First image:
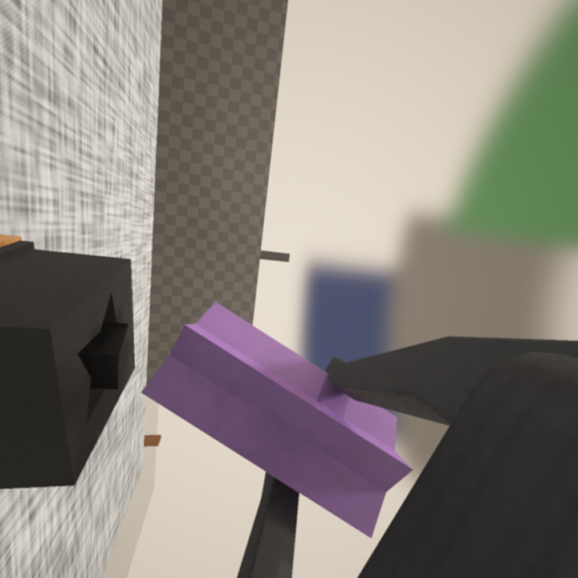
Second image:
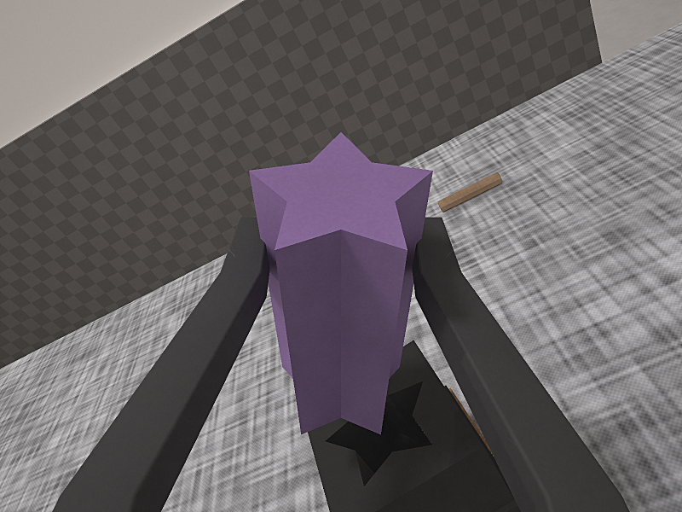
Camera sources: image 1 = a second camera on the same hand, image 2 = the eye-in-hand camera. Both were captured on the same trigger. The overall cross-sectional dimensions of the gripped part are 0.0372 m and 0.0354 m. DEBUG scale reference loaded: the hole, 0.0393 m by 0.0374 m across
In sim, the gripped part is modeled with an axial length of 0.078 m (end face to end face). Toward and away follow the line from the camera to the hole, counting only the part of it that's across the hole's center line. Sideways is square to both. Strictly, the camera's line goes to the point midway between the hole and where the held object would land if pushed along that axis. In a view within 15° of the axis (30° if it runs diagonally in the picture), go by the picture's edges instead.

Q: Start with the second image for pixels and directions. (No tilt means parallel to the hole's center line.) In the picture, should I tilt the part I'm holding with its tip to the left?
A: No
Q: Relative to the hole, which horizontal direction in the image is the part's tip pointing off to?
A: Left
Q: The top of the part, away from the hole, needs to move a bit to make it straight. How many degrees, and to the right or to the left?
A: 17.0° to the left
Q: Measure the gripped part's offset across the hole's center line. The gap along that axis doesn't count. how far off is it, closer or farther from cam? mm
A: farther, 2 mm
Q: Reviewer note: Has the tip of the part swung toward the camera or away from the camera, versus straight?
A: The tip has swung 24.5° away from the camera.
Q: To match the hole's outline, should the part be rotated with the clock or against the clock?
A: against
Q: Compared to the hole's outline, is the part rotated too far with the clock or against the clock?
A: with
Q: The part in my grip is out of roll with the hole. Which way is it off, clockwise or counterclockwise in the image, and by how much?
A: Clockwise, by 20.2°.
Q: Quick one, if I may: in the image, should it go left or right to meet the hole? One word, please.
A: right
